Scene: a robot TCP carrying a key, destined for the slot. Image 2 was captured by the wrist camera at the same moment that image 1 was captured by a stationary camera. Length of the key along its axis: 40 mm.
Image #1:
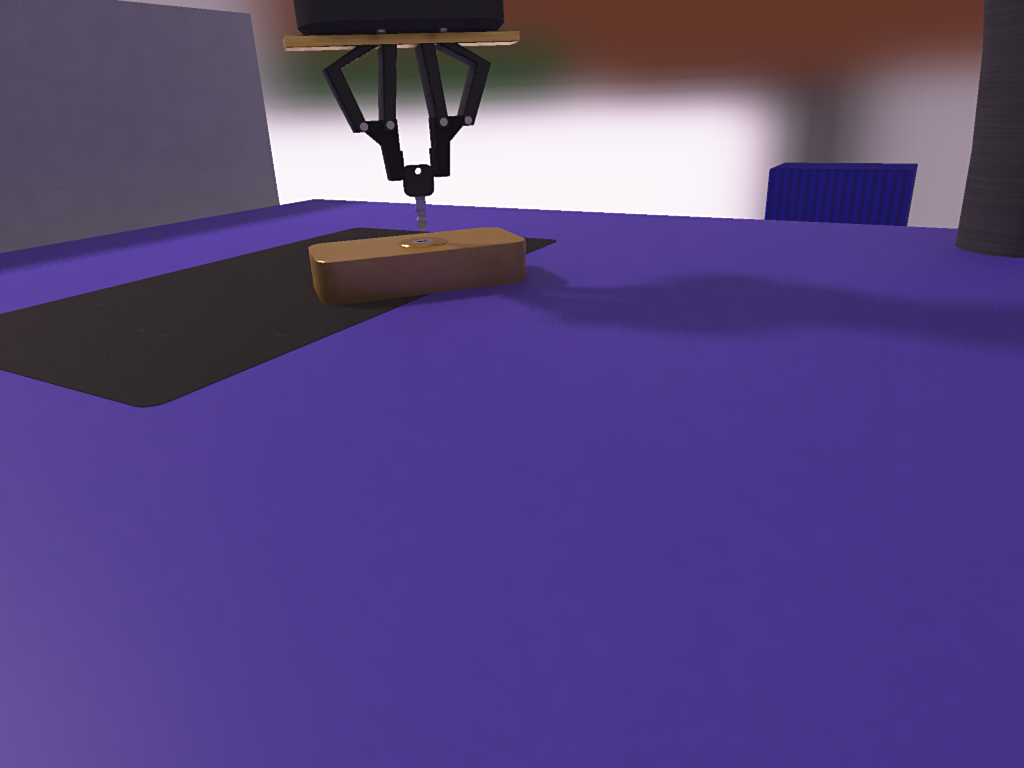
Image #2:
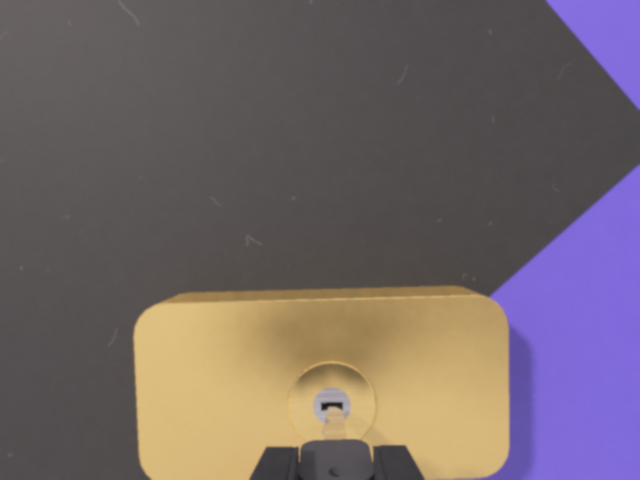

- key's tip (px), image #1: (421, 230)
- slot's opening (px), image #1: (422, 241)
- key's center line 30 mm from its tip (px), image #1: (418, 181)
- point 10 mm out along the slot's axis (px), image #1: (421, 225)
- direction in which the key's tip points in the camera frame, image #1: [0.01, 0.91, 0.40]
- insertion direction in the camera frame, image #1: [0.04, 0.93, 0.37]
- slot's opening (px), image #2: (331, 406)
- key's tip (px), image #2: (332, 410)
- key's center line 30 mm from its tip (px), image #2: (335, 464)
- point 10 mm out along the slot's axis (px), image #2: (332, 419)
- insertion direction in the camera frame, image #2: [0.00, -0.04, 1.00]
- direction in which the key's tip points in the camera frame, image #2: [-0.02, -0.09, 1.00]
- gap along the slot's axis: 6.4 mm
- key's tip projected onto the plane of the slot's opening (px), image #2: (331, 402)
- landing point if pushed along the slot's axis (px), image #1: (422, 240)
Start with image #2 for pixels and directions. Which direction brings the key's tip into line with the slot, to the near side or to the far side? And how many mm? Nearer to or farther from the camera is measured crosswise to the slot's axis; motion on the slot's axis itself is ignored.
far side, 1.3 mm
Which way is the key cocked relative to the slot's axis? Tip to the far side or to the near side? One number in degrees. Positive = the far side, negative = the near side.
-2.6
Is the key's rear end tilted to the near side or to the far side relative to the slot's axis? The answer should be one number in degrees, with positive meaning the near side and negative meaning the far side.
-2.6
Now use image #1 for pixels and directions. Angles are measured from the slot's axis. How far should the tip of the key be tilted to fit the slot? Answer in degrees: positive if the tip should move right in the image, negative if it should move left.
+1.6°
